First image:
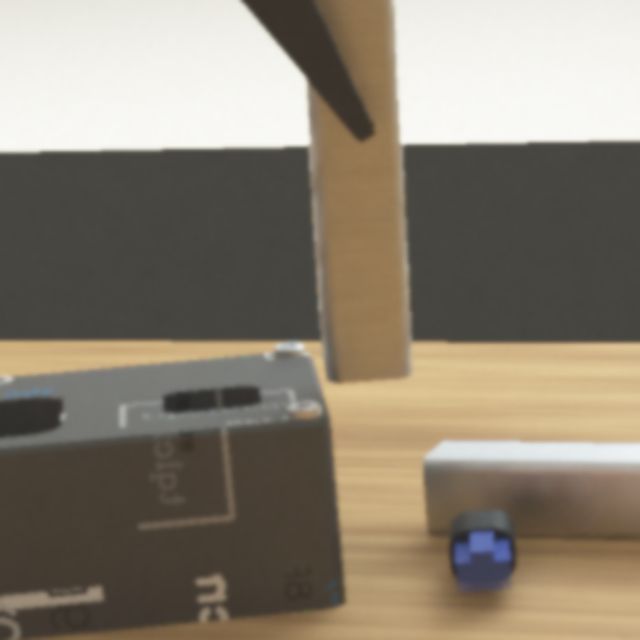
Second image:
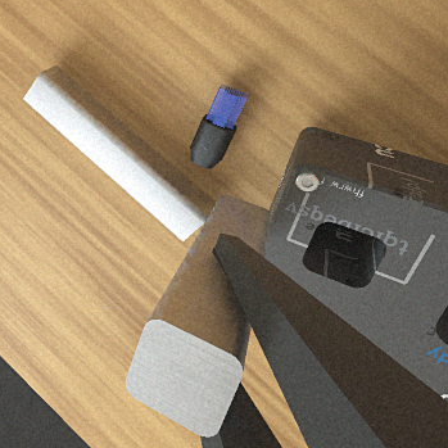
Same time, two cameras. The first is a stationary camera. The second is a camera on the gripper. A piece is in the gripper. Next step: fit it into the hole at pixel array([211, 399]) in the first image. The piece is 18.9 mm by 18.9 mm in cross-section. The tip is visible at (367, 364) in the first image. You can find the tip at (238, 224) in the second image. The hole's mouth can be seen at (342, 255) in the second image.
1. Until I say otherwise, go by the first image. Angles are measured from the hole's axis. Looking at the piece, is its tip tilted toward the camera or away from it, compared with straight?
away
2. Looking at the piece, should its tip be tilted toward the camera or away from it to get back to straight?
toward
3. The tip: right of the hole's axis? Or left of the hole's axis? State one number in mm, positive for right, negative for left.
+35
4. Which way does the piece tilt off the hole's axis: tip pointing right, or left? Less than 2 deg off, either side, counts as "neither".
neither
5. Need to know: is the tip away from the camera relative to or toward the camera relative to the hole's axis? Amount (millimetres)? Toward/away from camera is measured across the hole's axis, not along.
2 mm away
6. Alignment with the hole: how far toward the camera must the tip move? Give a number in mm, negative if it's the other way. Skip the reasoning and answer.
+2
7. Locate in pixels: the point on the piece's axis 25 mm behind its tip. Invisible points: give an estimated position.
(361, 257)
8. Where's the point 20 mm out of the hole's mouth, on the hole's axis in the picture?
(203, 309)
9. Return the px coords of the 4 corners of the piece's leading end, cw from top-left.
(321, 350), (406, 343), (414, 378), (327, 385)
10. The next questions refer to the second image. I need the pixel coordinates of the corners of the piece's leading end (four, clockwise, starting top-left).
(221, 191), (274, 211), (255, 258), (204, 237)
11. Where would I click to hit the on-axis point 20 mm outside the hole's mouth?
(342, 288)
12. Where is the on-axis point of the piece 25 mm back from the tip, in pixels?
(229, 247)
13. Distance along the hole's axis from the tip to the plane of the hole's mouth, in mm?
4 mm
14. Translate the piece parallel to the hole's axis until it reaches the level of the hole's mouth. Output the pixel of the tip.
(240, 219)
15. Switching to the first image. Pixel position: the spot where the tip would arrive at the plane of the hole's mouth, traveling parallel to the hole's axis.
(368, 383)
